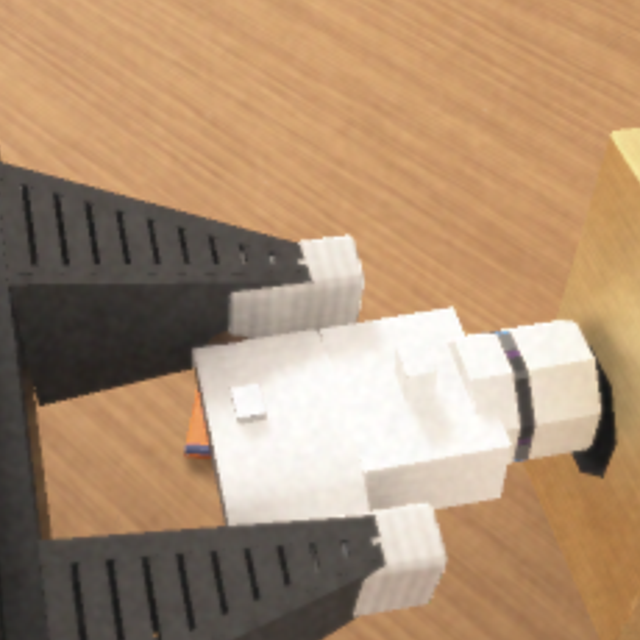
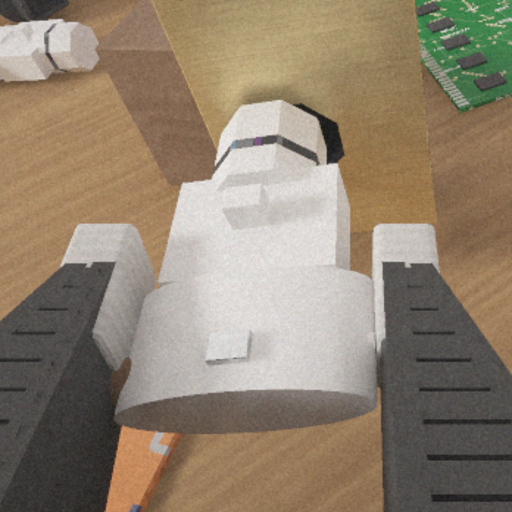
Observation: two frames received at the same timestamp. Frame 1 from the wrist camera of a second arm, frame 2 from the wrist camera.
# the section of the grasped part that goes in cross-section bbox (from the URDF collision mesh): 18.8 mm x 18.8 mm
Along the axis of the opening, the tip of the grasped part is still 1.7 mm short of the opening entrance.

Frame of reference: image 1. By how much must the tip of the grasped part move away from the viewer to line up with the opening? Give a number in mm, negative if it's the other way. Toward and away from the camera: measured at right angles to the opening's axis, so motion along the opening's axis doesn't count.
+1
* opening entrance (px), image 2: (292, 145)
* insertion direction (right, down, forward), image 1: [0.98, -0.15, 0.14]

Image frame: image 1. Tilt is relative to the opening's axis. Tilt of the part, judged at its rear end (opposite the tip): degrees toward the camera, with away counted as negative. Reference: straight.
-3°

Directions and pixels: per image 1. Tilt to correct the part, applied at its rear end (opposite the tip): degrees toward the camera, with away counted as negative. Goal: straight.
3°
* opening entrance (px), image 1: (585, 410)
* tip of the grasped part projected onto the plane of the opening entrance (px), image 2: (276, 132)
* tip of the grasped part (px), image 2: (275, 138)
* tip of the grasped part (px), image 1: (574, 383)
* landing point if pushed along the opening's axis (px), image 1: (585, 382)

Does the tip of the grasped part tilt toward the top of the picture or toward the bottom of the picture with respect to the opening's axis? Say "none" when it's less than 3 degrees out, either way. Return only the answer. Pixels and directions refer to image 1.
none
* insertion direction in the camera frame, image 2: [0.00, -0.74, 0.68]
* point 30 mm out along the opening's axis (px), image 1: (391, 440)
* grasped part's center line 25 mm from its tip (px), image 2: (263, 240)
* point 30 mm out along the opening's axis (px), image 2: (281, 264)
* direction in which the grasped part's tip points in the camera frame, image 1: [0.98, -0.17, 0.09]
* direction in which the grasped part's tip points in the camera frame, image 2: [0.00, -0.77, 0.64]

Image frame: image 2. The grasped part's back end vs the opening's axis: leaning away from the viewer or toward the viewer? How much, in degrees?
3 degrees away
